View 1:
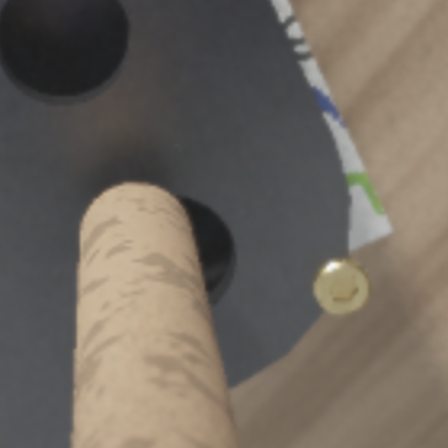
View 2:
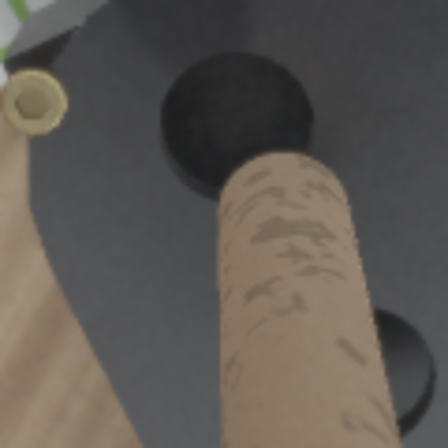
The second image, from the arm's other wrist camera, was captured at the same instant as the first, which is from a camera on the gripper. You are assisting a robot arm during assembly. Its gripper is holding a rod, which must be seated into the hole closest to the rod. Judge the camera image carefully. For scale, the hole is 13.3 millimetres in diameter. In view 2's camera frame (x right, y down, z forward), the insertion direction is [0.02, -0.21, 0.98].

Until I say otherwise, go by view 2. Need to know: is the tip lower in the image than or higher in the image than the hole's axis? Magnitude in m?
lower, 0.0049 m

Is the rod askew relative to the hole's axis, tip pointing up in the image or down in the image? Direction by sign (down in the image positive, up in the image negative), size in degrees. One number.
-3
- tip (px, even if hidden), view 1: [135, 234]
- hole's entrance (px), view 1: [169, 259]
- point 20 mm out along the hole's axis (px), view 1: [182, 328]
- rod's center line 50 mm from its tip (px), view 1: [153, 422]
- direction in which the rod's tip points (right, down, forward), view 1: [0.04, -0.17, 0.99]
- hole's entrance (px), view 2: [236, 128]
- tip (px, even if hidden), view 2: [282, 210]
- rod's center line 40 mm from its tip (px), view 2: [306, 418]
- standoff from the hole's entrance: 0.0078 m
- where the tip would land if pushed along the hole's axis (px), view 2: [280, 184]
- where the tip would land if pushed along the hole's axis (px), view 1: [132, 211]

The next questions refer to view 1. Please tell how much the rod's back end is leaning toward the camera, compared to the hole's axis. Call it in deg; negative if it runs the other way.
3
